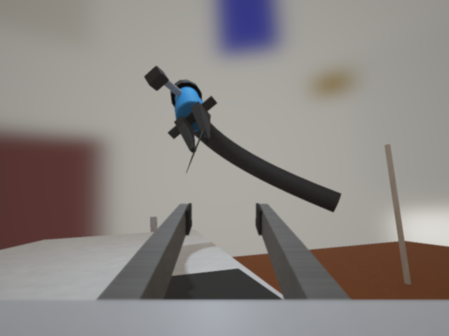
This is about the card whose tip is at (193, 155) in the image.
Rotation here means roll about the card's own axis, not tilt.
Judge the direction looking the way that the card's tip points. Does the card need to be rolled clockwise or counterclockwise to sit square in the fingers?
counterclockwise
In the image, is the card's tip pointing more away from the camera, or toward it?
toward
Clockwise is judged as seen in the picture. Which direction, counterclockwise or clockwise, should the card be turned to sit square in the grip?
clockwise
